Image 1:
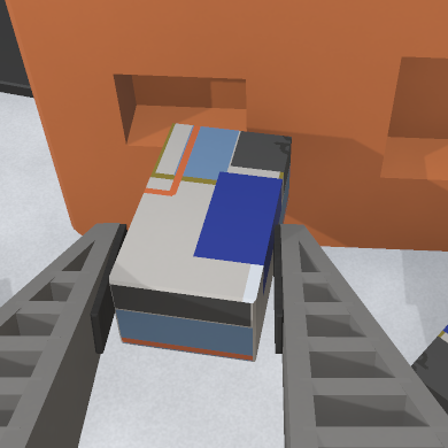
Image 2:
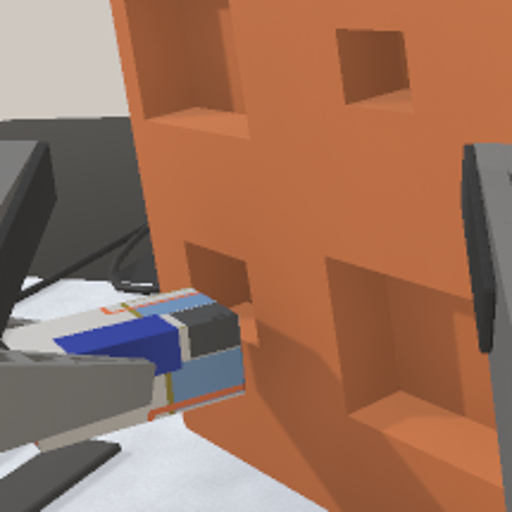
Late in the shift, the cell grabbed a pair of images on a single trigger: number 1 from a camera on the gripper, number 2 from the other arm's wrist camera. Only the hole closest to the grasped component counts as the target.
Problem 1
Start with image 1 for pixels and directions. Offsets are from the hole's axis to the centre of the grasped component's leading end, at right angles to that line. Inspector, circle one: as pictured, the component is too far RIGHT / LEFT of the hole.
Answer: Right
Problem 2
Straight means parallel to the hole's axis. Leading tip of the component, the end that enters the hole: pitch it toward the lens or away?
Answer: Toward the lens
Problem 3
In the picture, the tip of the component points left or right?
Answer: right
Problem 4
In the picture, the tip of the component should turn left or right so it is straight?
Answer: left
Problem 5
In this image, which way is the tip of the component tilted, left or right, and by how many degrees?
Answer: Right, 7 degrees
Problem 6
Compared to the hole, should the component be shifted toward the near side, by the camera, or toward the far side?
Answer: Toward the near side, 3.5 mm.
